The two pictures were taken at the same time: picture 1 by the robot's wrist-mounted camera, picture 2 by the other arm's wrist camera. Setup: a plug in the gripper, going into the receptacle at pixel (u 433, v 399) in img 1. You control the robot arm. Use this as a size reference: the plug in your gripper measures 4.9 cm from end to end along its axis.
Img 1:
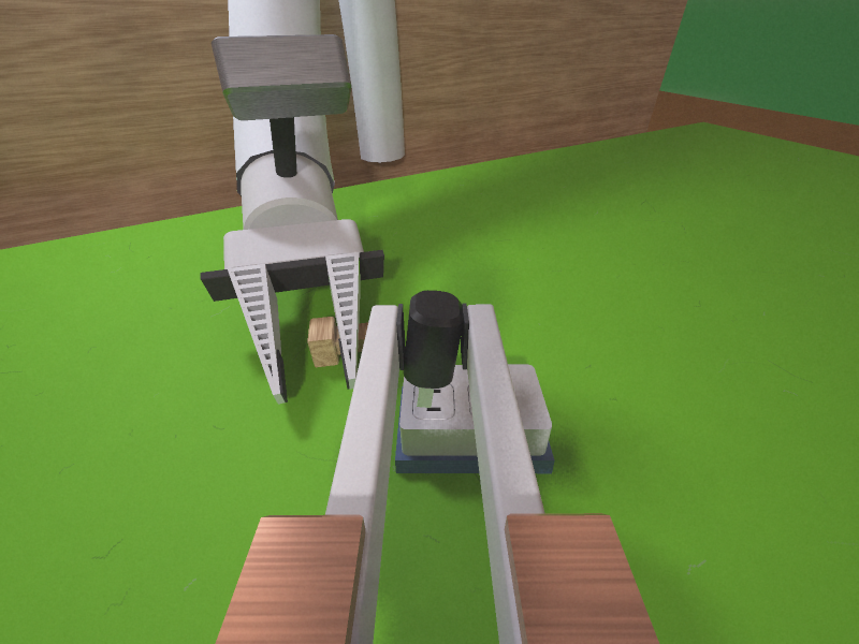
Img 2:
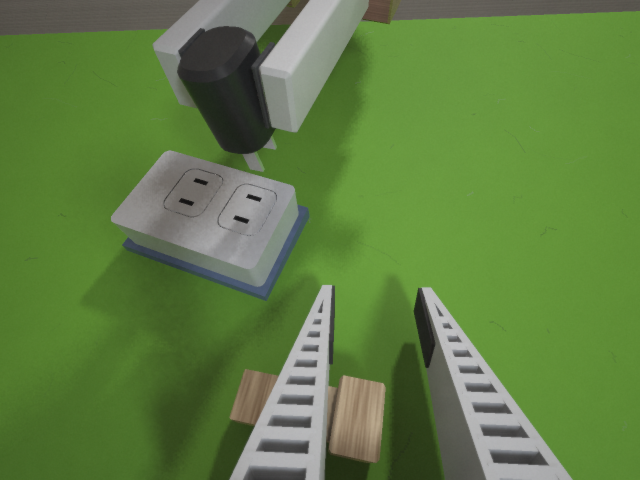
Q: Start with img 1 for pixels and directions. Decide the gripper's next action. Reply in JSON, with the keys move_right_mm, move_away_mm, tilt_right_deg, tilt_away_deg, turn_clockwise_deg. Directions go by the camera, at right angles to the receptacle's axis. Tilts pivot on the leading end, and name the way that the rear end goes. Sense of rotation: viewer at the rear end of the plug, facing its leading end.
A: {"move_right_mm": 4.7, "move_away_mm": 15.5, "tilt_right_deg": -7, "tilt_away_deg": -3, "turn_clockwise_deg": 1}
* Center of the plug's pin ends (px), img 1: (423, 396)
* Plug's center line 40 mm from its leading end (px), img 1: (434, 322)
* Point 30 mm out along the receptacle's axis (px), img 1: (433, 354)
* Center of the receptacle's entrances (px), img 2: (247, 208)
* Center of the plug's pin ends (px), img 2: (264, 158)
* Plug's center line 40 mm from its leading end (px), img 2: (225, 73)
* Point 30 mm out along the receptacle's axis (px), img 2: (230, 162)
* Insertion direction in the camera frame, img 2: [0.01, 0.50, 0.87]
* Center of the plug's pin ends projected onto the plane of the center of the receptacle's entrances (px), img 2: (270, 185)
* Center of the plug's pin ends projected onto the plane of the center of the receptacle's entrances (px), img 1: (424, 423)
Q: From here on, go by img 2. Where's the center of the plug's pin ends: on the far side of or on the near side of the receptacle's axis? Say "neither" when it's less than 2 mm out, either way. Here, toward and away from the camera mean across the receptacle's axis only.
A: Far side
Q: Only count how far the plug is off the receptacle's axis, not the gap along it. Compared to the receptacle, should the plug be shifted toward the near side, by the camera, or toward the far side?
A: Toward the near side, 9.2 mm.
